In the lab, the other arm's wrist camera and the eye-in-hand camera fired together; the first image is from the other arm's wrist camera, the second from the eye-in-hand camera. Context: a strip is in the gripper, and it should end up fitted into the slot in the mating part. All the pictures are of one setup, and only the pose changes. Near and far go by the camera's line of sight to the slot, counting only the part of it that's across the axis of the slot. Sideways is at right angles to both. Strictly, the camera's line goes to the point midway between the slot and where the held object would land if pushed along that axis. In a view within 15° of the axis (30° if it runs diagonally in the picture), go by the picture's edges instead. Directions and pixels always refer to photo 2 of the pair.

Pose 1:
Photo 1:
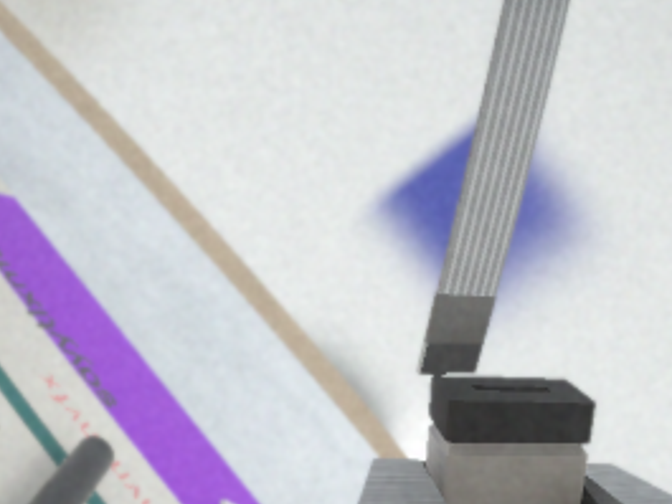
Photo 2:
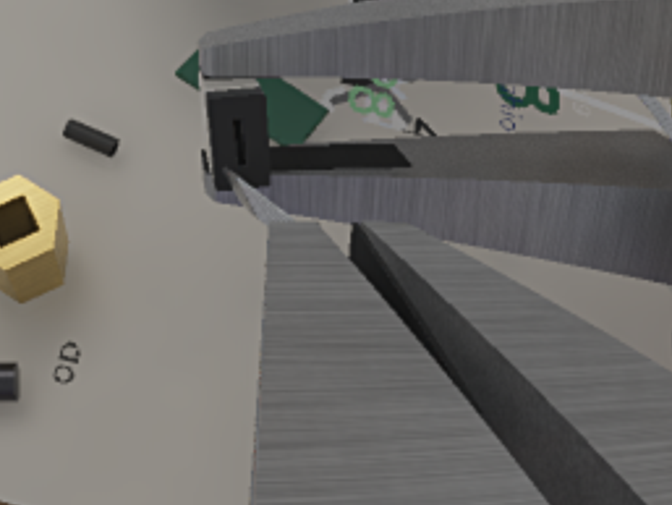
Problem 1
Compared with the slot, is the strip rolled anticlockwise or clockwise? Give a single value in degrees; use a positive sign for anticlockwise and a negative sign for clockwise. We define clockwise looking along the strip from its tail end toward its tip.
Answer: 23
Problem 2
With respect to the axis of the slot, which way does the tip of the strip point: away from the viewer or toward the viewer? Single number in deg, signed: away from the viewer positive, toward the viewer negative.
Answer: 6
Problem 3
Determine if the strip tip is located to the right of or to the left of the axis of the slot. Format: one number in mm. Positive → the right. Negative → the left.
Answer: -4
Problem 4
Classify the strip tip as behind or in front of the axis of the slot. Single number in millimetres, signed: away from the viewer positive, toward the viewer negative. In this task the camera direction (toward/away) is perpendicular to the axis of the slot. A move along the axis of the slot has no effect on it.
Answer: 7
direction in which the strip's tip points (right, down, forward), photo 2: [-0.16, -0.34, 0.93]

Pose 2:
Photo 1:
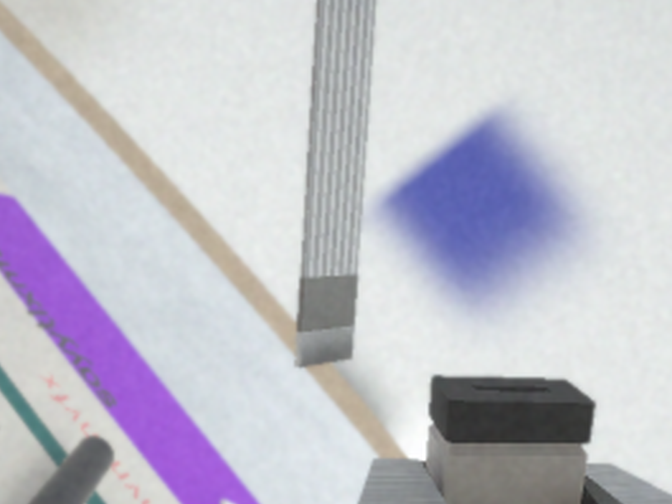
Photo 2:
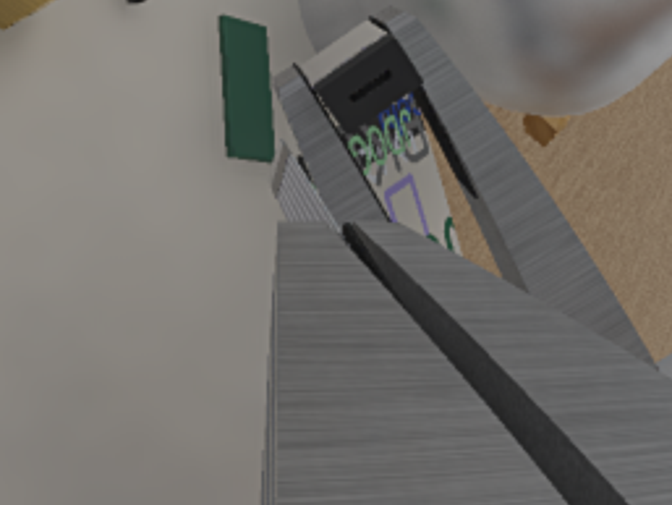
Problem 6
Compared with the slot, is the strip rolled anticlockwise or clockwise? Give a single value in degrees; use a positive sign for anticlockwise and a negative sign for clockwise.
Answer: 40
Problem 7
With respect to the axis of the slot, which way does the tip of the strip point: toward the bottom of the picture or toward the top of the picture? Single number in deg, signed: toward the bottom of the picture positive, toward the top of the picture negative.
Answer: 2
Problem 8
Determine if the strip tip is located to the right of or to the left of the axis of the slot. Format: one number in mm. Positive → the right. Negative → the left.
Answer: -18
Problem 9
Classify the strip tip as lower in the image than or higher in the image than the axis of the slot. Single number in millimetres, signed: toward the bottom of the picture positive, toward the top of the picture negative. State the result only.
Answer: 14
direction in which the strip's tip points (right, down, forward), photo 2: [-0.01, -0.44, 0.90]

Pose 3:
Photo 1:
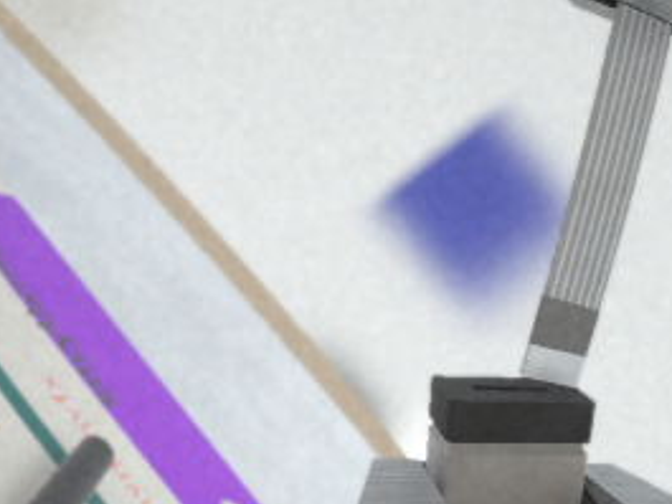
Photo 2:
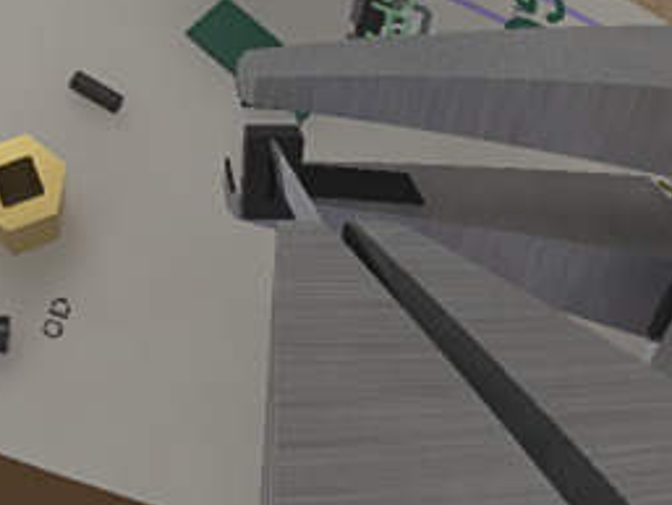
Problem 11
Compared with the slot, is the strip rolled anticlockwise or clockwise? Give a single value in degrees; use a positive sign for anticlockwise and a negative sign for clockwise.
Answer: 12
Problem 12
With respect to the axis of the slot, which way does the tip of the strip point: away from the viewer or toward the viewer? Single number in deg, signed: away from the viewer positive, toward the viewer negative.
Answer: 11
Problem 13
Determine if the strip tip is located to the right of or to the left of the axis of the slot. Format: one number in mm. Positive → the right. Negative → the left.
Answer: 1
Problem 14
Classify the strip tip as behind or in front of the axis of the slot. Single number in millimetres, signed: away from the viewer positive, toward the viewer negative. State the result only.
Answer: -4
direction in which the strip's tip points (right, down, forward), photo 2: [-0.01, -0.44, 0.90]
